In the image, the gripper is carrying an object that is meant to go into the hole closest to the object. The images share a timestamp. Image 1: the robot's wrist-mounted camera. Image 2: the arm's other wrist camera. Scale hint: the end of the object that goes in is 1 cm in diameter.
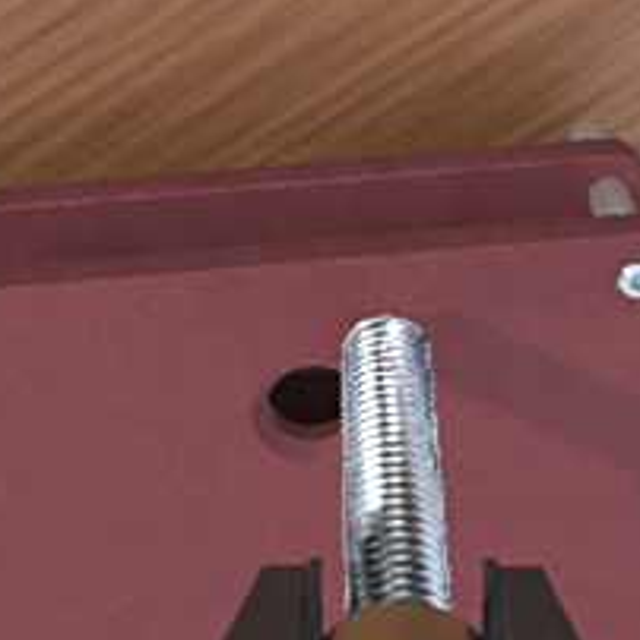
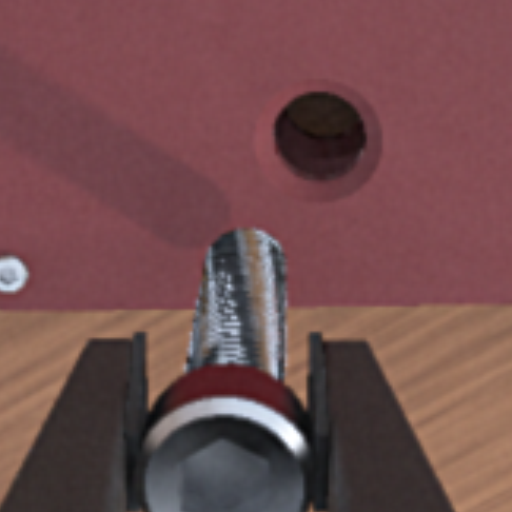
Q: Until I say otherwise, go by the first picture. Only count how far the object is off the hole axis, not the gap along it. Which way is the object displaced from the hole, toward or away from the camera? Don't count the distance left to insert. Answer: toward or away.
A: toward

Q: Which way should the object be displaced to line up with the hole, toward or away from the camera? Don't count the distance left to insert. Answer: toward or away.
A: away

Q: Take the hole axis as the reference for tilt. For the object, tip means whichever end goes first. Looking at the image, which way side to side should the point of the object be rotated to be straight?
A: Left

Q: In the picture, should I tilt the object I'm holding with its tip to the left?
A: Yes

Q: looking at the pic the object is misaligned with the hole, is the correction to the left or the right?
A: to the left
